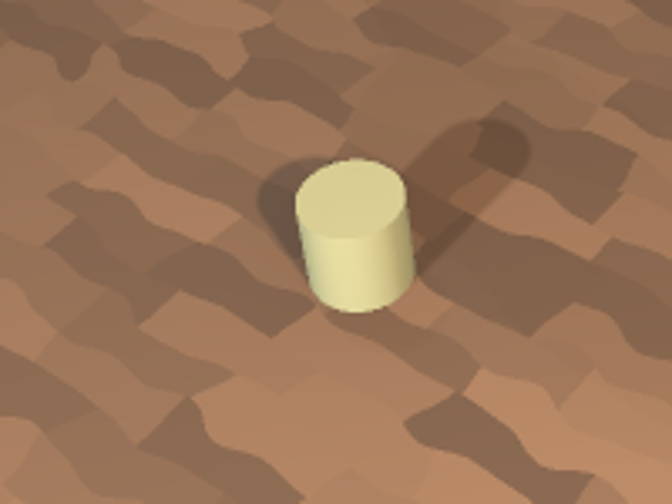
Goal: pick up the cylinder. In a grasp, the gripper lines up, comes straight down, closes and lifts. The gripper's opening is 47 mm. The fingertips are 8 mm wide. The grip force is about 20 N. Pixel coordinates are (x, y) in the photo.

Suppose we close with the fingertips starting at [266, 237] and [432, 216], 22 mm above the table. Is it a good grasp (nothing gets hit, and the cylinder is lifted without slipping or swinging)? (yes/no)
yes
